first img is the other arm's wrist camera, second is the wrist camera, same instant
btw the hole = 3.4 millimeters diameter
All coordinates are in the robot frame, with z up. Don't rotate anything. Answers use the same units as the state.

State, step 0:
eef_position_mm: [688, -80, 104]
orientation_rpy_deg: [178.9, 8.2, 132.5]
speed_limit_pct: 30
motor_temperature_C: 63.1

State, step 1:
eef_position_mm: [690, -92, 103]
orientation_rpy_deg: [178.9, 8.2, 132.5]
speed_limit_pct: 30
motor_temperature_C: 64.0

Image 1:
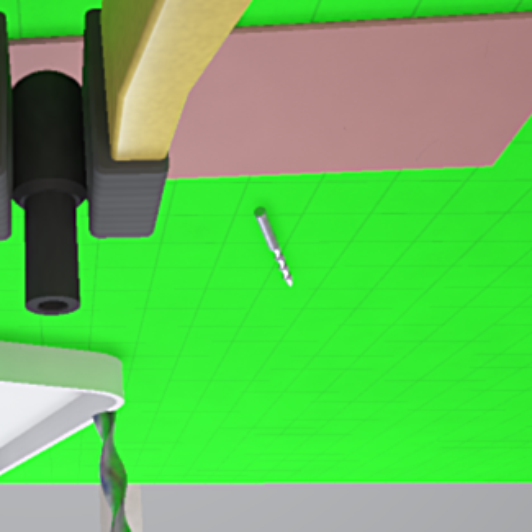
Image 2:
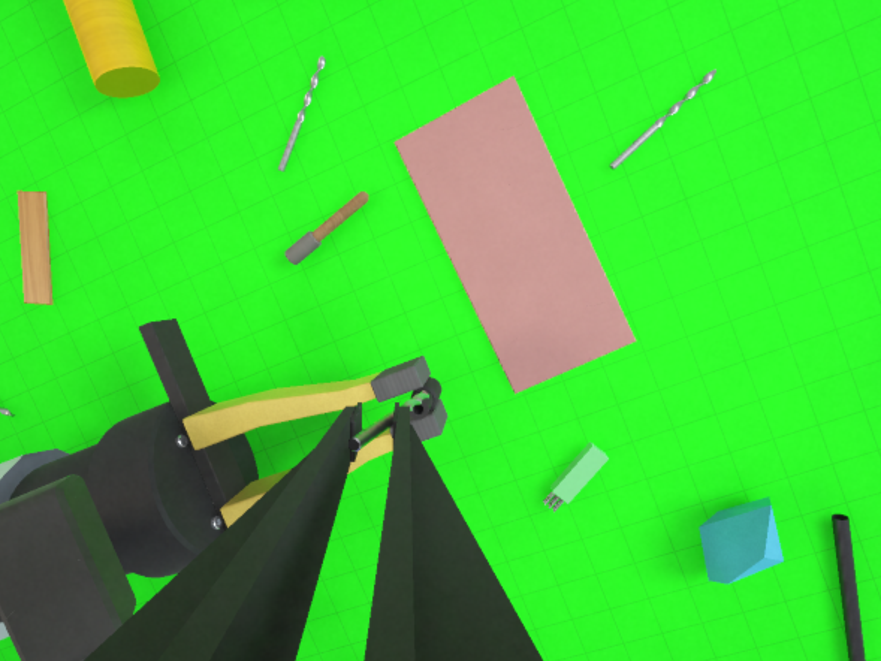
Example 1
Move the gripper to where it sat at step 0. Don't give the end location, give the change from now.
[-2, 12, 1]
